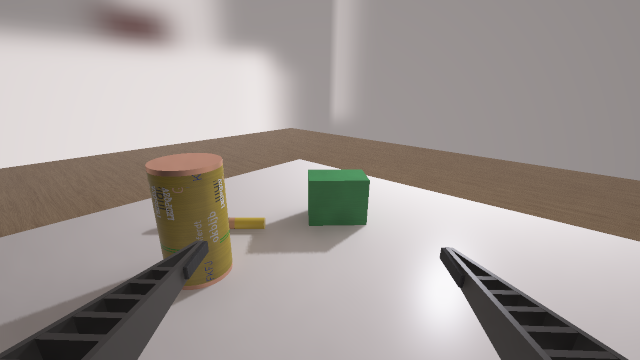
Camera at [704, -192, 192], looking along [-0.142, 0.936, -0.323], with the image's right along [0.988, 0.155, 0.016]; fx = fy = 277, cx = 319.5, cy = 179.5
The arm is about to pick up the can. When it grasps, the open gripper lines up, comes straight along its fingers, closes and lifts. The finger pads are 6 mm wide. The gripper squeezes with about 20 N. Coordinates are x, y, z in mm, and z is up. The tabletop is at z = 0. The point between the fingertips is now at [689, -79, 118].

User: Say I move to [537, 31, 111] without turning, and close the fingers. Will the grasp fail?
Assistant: No

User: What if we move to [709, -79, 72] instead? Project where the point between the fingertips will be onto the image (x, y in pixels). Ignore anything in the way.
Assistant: [359, 329]

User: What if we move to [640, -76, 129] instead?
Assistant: [228, 218]
